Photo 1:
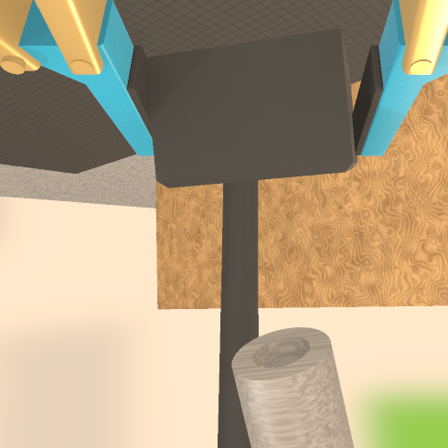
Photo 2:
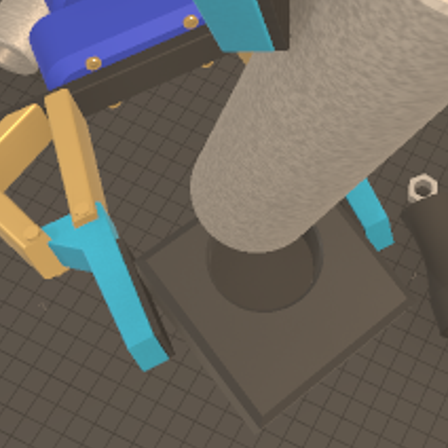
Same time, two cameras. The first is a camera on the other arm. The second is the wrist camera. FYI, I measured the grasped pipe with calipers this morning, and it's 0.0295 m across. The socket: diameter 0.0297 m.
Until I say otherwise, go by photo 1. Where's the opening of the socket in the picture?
(271,177)
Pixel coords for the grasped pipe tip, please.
(281,351)
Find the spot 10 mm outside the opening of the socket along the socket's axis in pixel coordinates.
(275,210)
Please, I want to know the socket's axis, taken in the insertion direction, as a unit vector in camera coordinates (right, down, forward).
[-0.09, -1.00, -0.01]
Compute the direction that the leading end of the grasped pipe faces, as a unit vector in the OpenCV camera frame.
[-0.22, -0.97, -0.08]
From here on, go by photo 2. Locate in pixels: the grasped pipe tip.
(256,188)
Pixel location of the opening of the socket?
(265,254)
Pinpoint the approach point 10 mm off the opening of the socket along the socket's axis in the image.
(267,246)
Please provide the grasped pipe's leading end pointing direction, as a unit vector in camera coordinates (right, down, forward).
[-0.36, 0.32, 0.88]
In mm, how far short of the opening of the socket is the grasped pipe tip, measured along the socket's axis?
50.5 mm
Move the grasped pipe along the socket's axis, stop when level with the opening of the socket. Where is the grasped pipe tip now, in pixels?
(248,236)
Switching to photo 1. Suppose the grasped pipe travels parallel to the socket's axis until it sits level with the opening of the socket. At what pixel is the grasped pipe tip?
(264,178)
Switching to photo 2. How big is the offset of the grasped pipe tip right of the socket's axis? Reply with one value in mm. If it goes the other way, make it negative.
-4.8
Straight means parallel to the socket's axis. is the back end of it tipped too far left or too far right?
right
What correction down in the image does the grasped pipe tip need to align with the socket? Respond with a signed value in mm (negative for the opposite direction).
4.6
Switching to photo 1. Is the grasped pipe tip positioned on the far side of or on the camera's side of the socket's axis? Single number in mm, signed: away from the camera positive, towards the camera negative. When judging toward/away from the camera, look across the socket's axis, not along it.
-6.3
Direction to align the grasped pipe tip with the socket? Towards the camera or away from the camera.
Away
